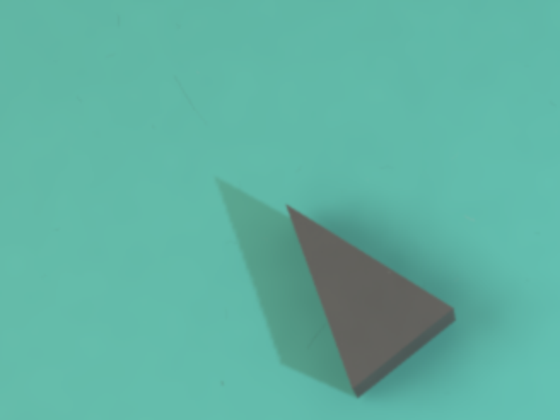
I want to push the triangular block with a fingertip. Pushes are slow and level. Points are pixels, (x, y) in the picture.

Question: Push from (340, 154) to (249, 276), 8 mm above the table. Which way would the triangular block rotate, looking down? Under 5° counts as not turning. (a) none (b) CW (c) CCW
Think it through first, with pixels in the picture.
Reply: In the picture, it goes mostly down.
The center of mass is at (366, 305).
The push's line passes left of the center of mass.
Pushing down, left of the center of mass, turns it counterclockwise.
Answer: c
